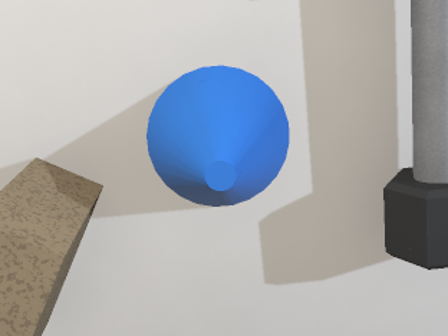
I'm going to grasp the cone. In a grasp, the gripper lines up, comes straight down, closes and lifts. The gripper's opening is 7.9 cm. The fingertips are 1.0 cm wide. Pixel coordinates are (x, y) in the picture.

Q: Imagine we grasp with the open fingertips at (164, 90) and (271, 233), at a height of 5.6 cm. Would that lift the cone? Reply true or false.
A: true
